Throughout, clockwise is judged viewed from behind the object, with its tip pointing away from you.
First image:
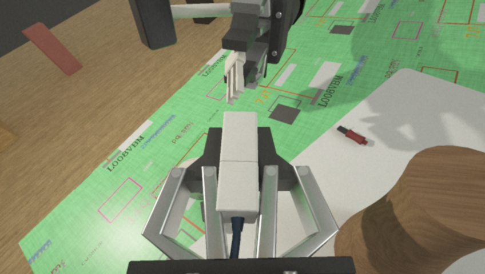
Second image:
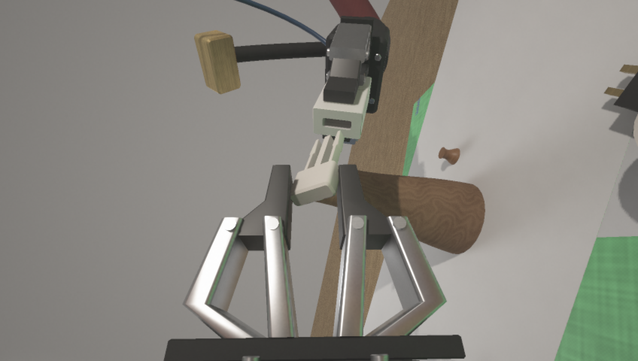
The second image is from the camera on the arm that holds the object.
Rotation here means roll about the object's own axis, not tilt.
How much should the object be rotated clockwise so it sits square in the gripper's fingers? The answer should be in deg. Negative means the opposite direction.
30
